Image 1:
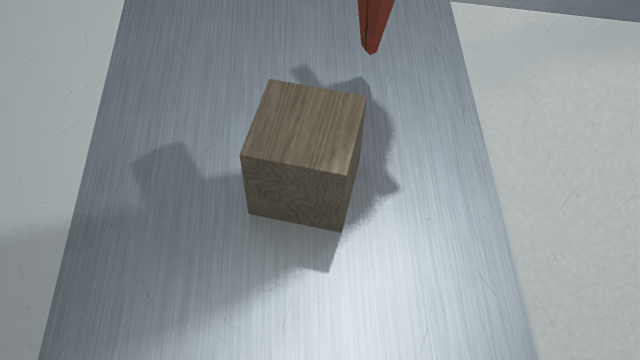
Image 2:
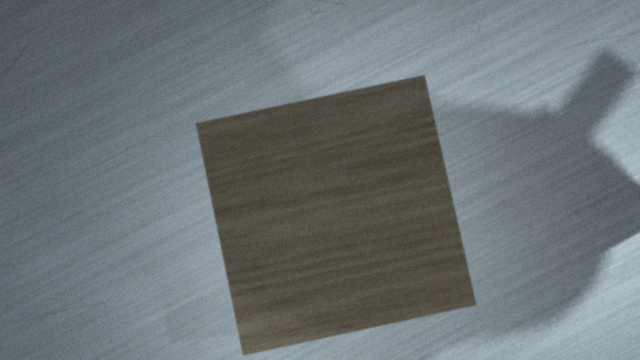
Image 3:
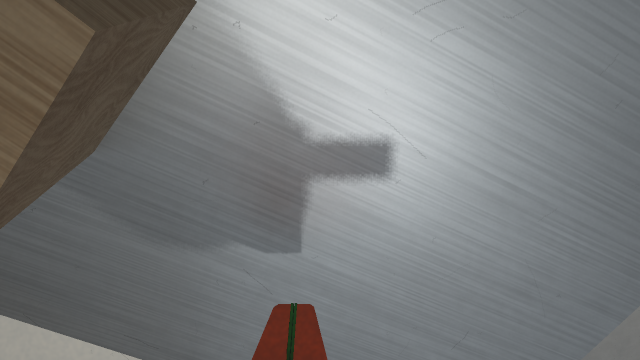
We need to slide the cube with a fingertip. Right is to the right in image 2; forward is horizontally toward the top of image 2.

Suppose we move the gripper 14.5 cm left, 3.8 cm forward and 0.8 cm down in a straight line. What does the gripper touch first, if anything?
The cube
